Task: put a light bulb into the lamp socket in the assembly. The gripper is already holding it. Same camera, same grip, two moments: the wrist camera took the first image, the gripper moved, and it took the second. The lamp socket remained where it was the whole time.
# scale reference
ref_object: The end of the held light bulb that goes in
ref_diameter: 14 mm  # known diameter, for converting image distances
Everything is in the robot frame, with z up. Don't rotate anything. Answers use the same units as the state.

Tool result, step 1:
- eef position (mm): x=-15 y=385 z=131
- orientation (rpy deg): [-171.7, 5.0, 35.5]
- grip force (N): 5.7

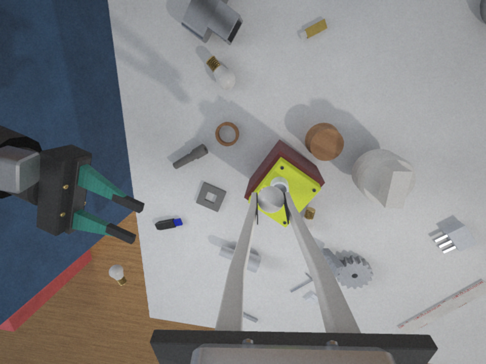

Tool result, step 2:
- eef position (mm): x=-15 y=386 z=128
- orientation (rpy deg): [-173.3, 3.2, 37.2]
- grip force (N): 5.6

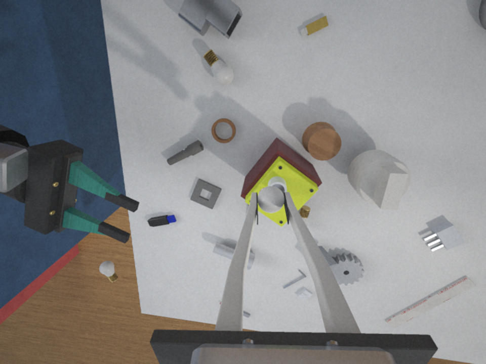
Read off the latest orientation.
[-173.3, 3.2, 37.2]
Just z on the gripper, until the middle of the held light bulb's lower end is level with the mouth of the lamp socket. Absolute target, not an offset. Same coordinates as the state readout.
x=-15 y=386 z=118
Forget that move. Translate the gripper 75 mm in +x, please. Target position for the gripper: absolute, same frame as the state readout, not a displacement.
x=60 y=386 z=128
